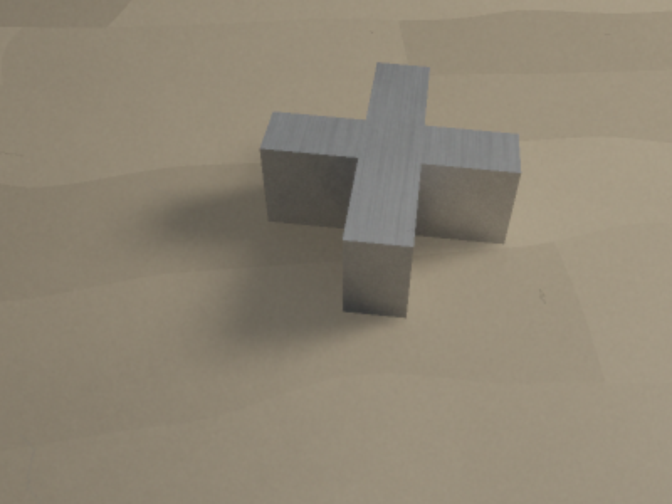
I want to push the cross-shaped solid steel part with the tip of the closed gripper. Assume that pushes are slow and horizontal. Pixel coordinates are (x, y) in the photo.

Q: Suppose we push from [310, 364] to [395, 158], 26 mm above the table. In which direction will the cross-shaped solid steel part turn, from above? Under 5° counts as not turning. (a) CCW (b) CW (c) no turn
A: c
